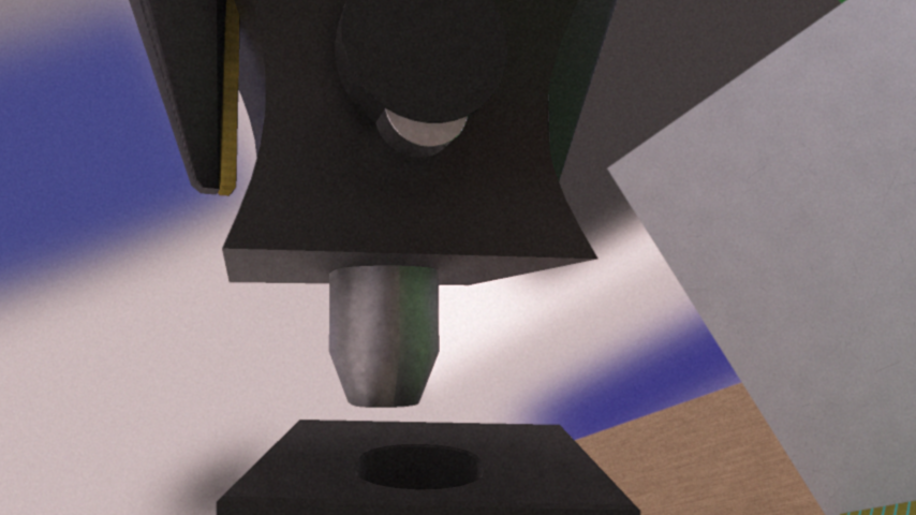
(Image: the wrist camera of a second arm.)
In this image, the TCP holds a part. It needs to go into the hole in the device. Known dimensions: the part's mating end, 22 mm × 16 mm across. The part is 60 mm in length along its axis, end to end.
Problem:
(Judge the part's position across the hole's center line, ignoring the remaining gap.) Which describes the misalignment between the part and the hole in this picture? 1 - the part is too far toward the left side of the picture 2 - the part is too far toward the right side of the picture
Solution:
1
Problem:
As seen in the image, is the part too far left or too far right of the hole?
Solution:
Too far left
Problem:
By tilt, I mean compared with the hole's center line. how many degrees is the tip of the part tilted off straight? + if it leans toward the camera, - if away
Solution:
+4°
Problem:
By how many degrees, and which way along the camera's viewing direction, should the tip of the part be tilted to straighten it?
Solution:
4° away from the camera
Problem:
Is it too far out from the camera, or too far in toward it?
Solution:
Too far in toward the camera, 1.6 mm.
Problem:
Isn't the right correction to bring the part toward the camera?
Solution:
No
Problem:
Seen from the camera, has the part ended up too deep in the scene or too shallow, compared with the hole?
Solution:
Too shallow
